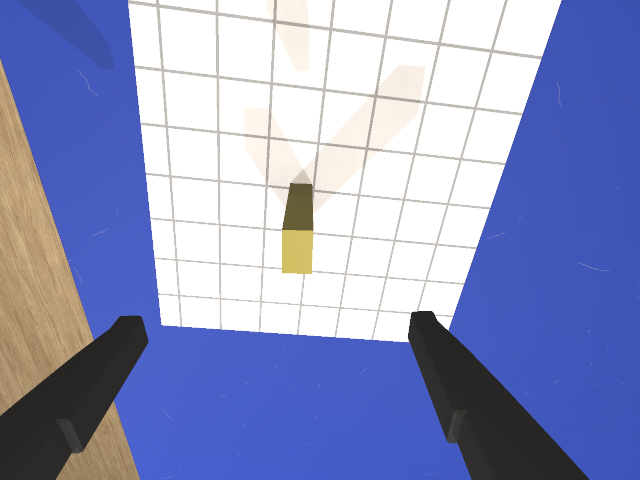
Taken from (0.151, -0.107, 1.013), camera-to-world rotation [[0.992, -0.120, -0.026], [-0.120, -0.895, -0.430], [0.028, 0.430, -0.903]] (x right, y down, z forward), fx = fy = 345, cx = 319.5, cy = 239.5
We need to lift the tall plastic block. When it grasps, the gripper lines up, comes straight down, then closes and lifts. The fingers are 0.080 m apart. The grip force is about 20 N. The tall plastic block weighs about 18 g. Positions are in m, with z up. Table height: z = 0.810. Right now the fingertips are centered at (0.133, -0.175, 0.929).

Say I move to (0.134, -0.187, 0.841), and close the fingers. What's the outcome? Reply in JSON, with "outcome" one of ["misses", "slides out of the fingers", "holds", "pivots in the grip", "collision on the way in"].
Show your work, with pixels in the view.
Open fingertips: (224, 240) and (369, 238)
Their height above the table: 0.031 m
Way in: clear.
The fingers overlap it by 0.039 m from their tips.
Width at the pads: 0.012 m
Once gripped, the pads press on it head-on.
Weight: about 18 g
Center of mass: (299, 221), 0.010 m horizontally from the middle of where it's gripped
The pads can hold that.
Answer: {"outcome": "holds"}
